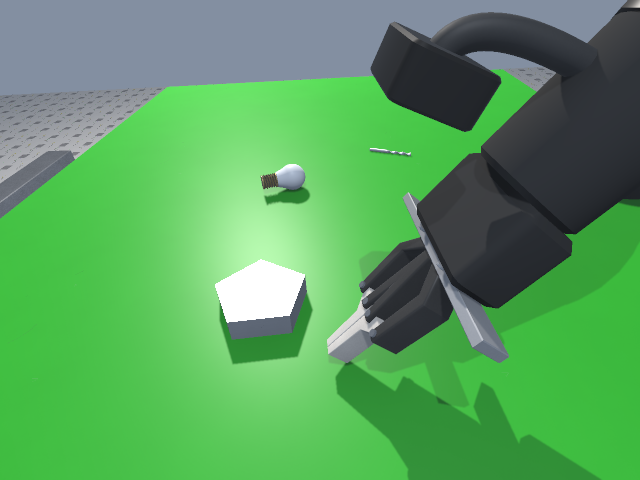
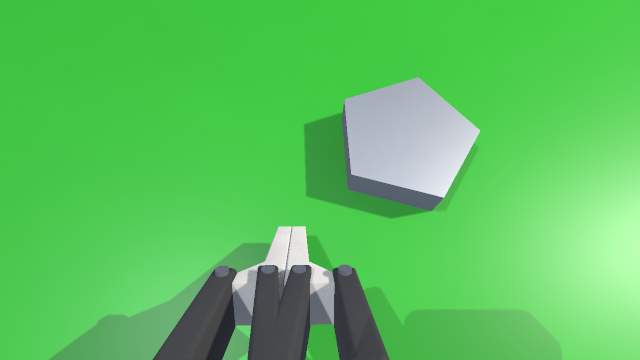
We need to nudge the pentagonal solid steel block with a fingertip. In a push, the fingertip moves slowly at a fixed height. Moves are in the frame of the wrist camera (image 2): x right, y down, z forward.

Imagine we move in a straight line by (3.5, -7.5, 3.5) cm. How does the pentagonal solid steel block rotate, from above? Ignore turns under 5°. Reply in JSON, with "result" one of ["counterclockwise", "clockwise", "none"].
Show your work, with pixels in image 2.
The push goes from (292, 242) to (360, 95).
In image 2, it goes mostly up.
The center of mass is at (403, 142).
The push's line passes left of the center of mass.
Pushing up, left of the center of mass, turns it clockwise.
Answer: {"result": "clockwise"}
